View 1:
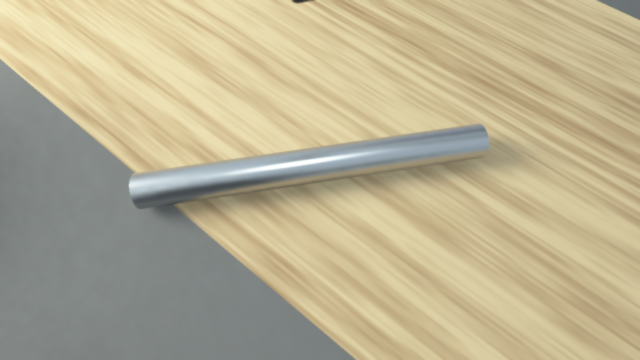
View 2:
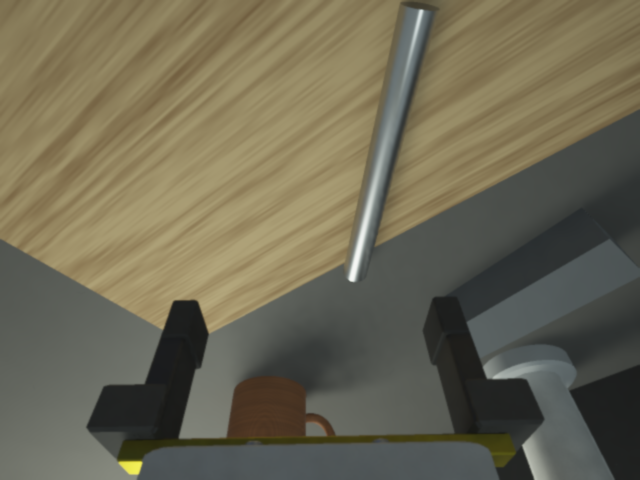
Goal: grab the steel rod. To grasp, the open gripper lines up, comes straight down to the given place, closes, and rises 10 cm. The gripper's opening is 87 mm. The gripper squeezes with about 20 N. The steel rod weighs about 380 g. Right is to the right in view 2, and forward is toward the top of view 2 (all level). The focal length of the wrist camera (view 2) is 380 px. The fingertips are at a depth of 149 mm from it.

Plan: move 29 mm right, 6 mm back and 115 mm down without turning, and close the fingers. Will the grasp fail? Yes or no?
No

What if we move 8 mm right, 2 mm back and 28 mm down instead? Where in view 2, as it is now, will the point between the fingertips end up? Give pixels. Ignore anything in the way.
(333, 267)

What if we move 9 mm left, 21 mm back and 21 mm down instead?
(296, 307)

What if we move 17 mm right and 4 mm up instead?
(359, 322)

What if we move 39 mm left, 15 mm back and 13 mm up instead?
(217, 369)

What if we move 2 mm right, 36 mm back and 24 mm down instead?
(319, 321)

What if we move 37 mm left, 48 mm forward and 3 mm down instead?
(196, 216)

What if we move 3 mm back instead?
(316, 320)

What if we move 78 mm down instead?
(314, 199)
